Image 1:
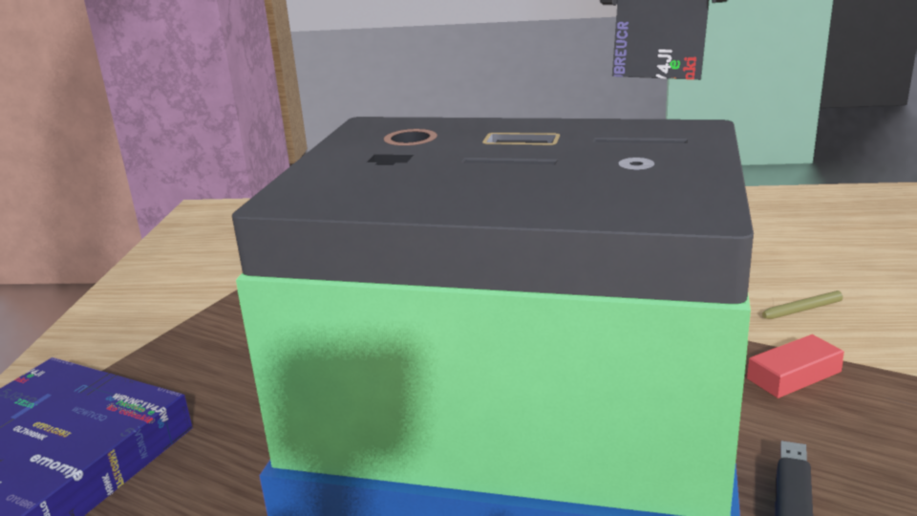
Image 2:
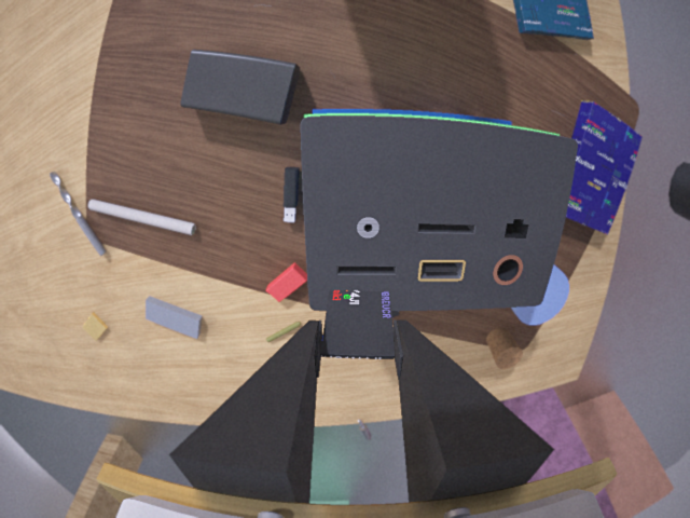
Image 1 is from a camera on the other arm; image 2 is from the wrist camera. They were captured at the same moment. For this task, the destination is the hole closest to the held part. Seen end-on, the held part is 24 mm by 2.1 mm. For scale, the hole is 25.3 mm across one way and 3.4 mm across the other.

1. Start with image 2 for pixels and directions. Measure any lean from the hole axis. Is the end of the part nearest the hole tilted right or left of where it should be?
right

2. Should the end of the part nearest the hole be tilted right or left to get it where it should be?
left

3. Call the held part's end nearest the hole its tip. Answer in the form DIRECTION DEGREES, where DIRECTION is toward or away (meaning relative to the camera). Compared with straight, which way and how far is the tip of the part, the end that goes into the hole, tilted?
toward 9

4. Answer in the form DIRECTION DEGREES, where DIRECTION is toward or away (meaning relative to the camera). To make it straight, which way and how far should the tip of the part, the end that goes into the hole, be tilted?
away 9

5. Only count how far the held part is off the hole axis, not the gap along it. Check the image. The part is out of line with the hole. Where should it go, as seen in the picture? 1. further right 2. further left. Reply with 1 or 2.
1

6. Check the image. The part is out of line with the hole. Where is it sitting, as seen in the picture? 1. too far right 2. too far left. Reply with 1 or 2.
2

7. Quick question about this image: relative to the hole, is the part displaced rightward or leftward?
It's displaced leftward.
